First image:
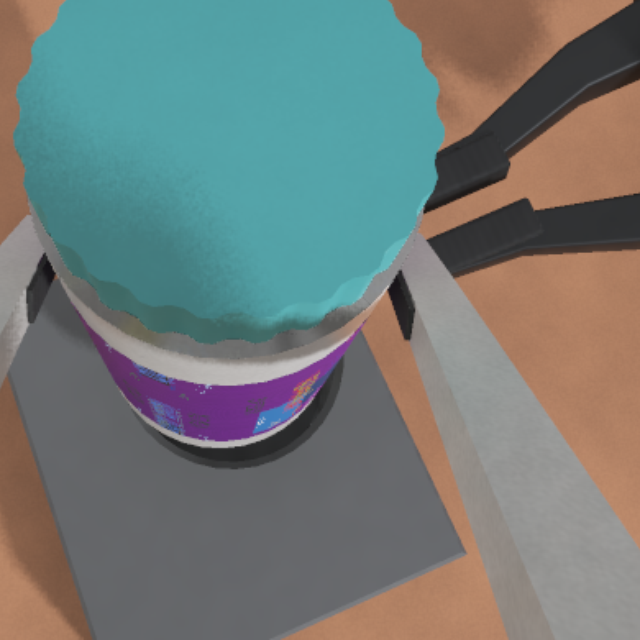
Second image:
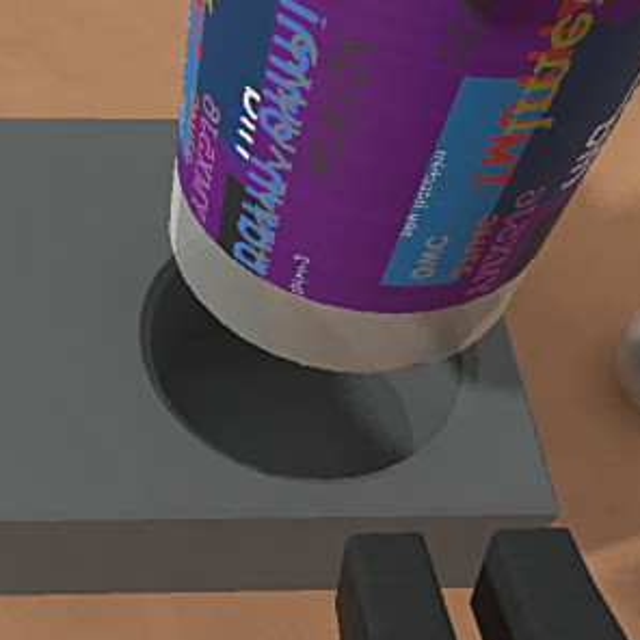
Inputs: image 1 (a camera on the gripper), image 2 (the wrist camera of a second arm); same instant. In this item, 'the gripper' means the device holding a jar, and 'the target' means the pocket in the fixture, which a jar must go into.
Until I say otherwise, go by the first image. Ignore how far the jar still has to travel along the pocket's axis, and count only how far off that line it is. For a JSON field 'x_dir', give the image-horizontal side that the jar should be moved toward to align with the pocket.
right

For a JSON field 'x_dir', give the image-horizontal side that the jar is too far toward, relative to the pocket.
left

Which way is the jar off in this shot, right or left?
It's off to the left.
